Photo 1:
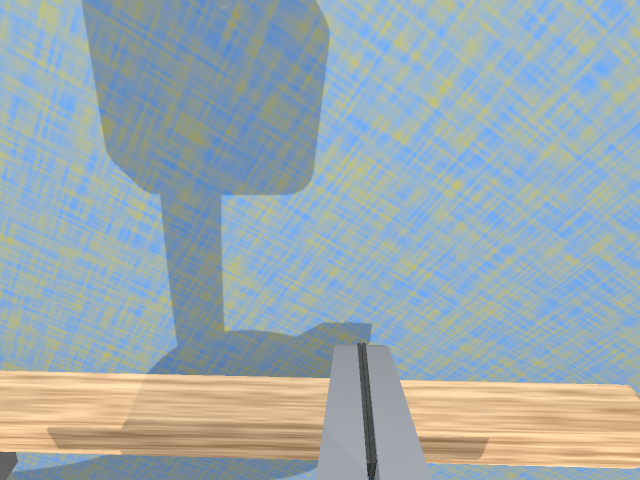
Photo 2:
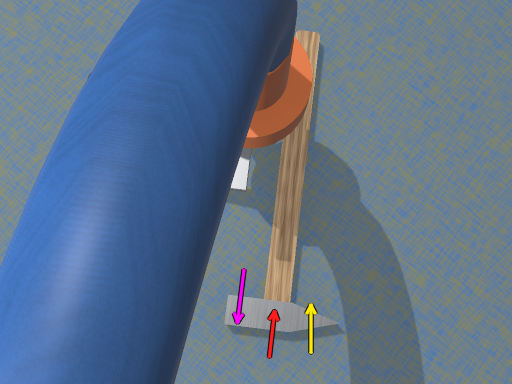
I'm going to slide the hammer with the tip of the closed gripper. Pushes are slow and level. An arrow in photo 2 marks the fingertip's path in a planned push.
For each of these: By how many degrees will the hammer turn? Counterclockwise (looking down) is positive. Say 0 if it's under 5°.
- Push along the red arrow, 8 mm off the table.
0
